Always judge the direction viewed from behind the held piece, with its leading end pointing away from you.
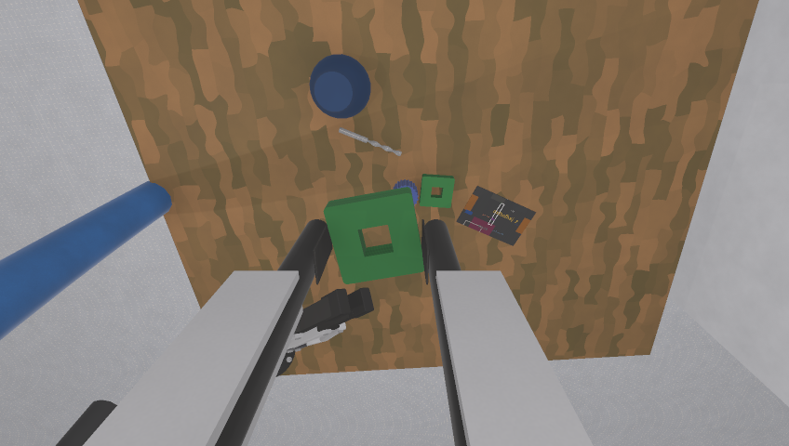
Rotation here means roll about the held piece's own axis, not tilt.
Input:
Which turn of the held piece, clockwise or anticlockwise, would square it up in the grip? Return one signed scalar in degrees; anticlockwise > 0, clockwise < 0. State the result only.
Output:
-11
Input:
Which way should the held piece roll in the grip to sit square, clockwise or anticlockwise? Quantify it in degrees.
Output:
11 degrees clockwise
